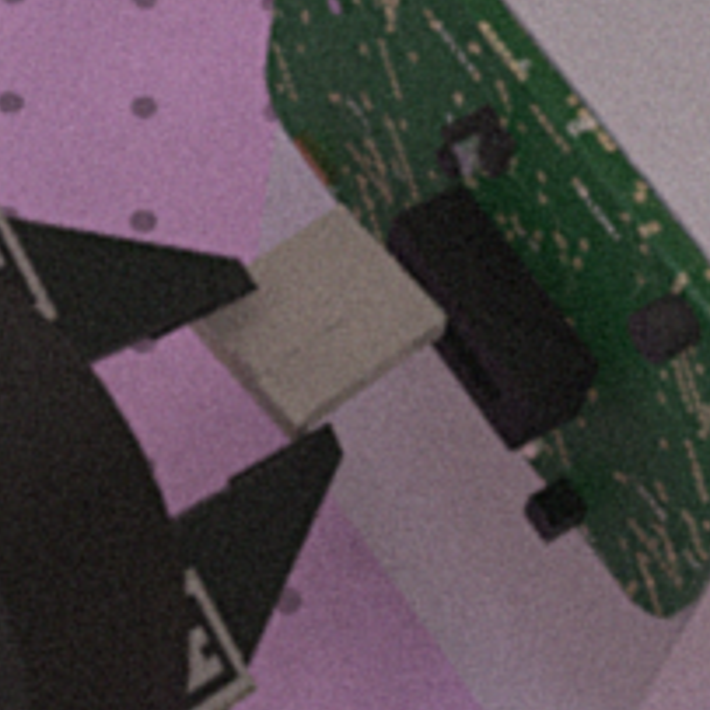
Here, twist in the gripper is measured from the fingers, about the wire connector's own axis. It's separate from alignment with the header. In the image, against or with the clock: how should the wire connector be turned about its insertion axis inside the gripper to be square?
with the clock
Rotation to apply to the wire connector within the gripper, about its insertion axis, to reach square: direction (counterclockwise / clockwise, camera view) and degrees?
clockwise, 22°
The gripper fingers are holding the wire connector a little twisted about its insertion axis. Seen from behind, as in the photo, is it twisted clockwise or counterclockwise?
Counterclockwise
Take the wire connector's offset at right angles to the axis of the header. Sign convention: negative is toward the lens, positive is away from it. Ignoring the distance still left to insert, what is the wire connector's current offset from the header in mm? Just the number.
-6
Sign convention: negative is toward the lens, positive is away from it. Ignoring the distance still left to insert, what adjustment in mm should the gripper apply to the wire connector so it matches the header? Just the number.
6
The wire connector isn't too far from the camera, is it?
No, it isn't.
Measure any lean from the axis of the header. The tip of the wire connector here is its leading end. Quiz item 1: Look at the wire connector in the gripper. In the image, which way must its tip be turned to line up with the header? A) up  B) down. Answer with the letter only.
B
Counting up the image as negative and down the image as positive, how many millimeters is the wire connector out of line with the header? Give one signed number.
-13 mm
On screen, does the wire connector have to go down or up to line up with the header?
Down
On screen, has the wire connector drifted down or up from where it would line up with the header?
Up
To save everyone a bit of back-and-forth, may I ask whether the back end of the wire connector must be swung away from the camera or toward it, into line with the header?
Away
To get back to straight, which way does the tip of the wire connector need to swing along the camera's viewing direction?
Toward the camera
